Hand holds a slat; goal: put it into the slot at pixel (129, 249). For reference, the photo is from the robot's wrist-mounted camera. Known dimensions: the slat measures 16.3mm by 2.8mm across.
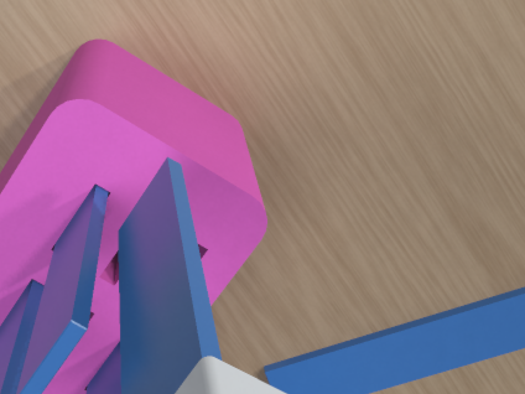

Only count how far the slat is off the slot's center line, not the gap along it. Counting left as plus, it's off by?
-3.1 mm

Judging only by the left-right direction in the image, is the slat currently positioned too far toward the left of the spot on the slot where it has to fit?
No

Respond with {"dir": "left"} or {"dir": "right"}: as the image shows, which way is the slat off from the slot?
{"dir": "right"}

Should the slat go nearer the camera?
No

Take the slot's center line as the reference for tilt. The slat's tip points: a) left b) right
a

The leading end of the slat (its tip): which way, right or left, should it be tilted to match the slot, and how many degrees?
Right, 3°

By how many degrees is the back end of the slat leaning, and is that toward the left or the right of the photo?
3°, toward the right.
